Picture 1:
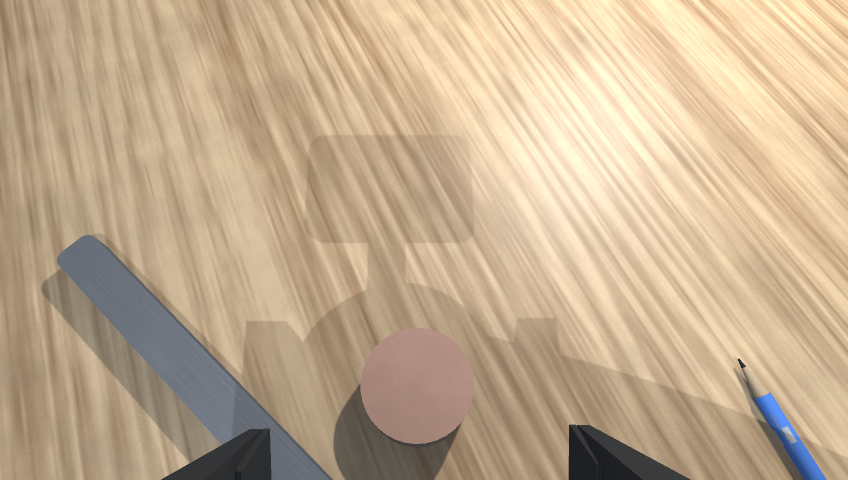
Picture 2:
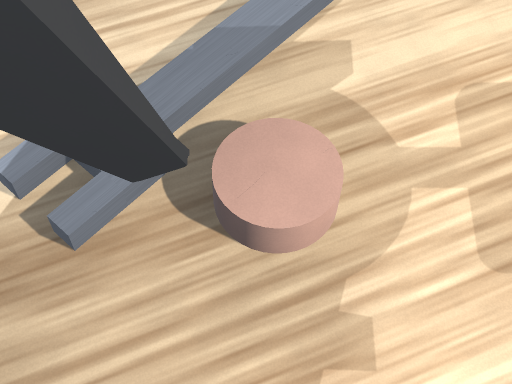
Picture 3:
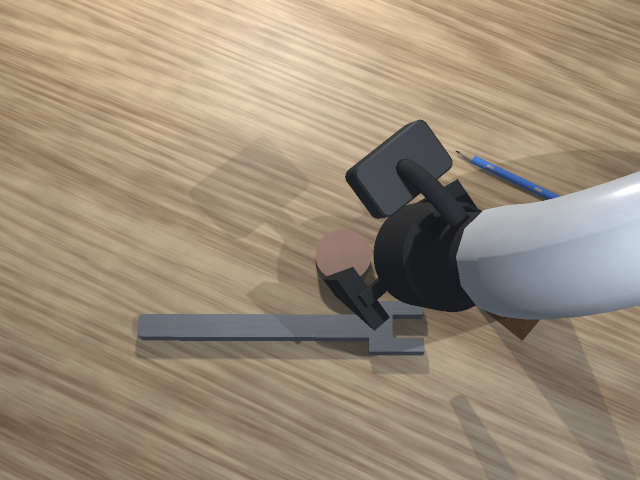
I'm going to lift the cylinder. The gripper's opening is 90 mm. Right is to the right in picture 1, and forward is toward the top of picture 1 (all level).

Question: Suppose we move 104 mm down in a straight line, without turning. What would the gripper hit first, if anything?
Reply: The wrench
